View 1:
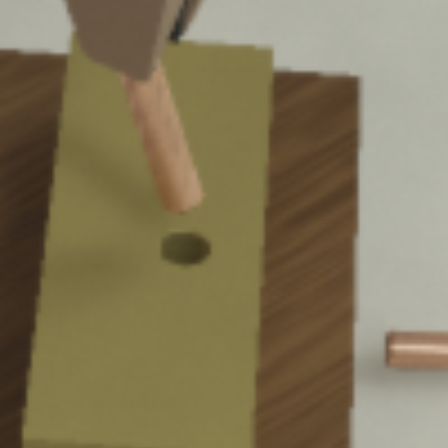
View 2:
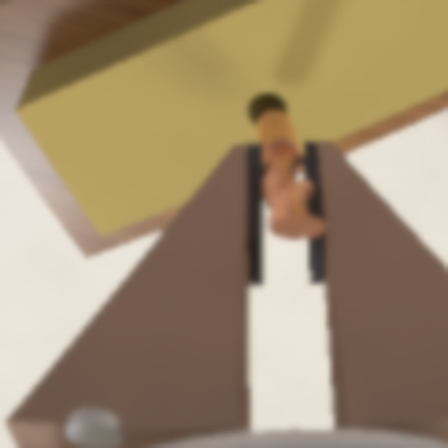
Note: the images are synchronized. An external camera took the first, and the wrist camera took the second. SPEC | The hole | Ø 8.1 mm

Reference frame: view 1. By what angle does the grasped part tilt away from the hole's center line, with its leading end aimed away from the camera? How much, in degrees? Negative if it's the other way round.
-8

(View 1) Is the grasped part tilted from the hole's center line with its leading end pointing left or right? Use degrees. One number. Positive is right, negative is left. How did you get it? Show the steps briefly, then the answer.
Leading end at [183, 203]
20 mm back along its center line: [149, 99]
If it were straight, that would be at [190, 106]
The difference has a component of 41.1 px left
At about 6.41 px/mm, that's 41.1 / 6.41 = 6.4 mm
Its rear end leans asin(6.4 / 20) = 19° that way, so its leading end points right
=> 19

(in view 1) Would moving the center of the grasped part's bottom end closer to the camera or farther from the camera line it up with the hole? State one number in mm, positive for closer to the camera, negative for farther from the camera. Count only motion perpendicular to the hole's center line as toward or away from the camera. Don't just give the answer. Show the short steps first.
View 1: leading end at [183, 203], hole at [184, 247]
View 2: leading end at [274, 127], hole at [267, 110]
Let g be the gap along the axis, d the offset away from view 1's camera, and s the offset to the right in view 1
s ≈ -0.6 mm
In view 1 it looks 7.0 mm out along the axis: 0.74 g + 0.67 d = 7.0
In view 2 it looks 1.0 mm across the axis (right is positive): 0.94 d + 0.34 s = 1.0
Solving: g = 8.3 mm, d = 1.3 mm
=> 1.3
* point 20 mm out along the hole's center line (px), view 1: [190, 152]
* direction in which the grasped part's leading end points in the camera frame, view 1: [0.29, 0.83, 0.47]
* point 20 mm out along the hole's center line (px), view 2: [273, 165]
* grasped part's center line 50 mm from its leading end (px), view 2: [289, 195]
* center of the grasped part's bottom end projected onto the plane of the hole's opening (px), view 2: [271, 106]
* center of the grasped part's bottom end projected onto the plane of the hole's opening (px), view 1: [180, 241]

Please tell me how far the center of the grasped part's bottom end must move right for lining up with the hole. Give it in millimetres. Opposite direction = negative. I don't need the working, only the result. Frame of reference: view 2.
-1.0

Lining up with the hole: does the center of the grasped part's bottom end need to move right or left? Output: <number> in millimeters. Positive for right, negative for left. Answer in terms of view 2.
-1.0
